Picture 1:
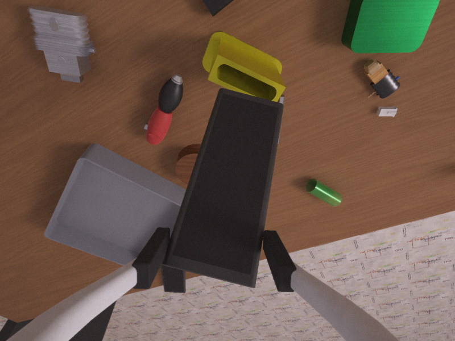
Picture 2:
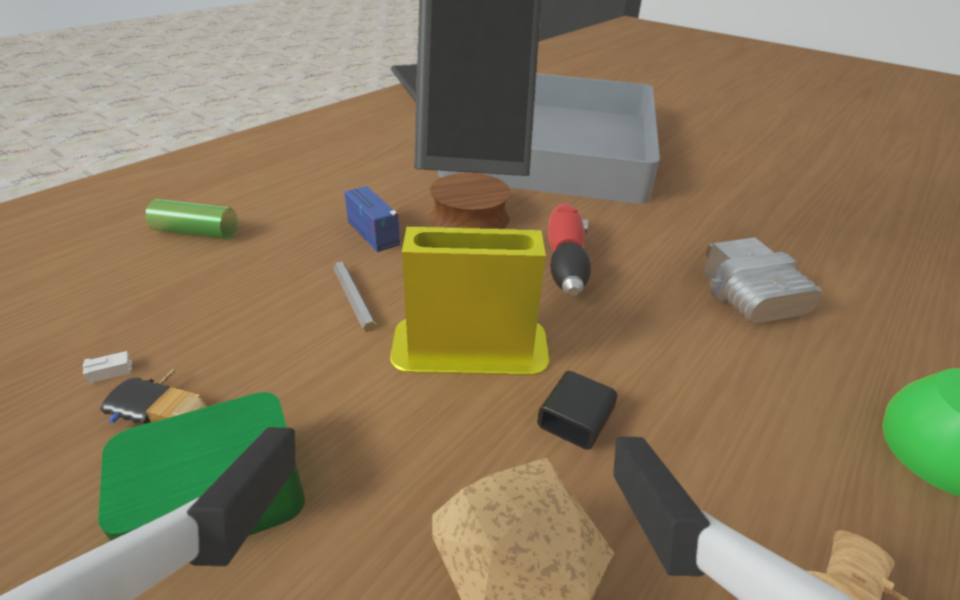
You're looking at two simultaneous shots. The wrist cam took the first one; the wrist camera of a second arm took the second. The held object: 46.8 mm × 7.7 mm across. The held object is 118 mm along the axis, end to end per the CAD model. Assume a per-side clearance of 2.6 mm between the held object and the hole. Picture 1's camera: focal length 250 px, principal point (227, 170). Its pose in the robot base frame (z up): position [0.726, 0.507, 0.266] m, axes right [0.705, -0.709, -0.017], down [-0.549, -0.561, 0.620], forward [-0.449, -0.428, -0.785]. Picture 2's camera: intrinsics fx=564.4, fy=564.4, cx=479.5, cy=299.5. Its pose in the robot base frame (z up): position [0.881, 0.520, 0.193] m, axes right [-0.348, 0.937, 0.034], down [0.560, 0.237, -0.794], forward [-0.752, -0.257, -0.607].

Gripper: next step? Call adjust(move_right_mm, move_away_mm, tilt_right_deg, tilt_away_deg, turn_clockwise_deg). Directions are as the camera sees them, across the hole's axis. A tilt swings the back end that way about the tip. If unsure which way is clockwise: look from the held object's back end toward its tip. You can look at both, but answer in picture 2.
adjust(1.3, 0.5, -1, -26, 14)
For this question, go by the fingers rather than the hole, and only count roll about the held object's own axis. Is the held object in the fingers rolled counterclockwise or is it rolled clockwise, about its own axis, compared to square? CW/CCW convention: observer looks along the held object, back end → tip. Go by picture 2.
clockwise
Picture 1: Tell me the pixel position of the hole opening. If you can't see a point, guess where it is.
(247, 83)
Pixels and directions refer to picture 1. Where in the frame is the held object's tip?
(250, 99)
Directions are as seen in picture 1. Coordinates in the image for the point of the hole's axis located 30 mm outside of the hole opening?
(248, 98)
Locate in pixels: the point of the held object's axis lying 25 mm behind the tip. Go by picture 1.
(244, 127)
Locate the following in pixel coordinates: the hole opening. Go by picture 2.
(474, 240)
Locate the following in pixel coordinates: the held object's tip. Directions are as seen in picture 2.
(473, 172)
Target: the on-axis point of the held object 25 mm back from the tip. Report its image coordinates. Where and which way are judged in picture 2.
(476, 106)
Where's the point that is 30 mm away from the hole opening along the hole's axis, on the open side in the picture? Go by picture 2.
(476, 176)
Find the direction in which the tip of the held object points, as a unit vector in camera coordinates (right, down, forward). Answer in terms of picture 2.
[-0.05, 0.98, 0.19]
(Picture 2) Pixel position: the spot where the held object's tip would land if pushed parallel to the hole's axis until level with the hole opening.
(471, 241)
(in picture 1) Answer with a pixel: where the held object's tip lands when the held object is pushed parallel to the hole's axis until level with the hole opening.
(248, 83)
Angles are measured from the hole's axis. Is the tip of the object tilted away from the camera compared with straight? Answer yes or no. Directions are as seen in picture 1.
no
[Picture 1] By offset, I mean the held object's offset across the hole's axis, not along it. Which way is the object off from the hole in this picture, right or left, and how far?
Right, 1.3 mm
